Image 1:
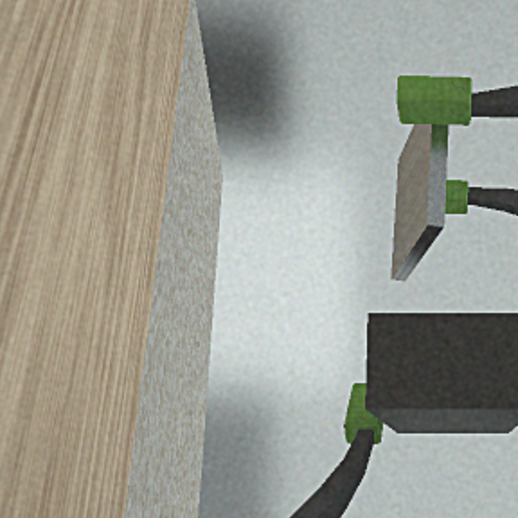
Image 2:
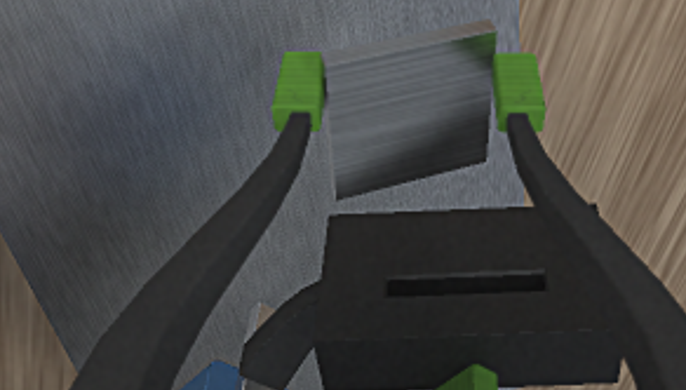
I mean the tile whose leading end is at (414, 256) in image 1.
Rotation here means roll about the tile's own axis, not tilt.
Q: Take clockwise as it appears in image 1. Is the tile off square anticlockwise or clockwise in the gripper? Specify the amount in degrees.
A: clockwise, 19°

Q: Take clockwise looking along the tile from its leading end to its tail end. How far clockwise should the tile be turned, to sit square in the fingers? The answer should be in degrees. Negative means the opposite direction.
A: -19

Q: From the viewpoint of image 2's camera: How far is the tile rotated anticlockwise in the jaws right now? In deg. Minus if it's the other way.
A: 19

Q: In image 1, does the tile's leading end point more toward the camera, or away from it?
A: toward
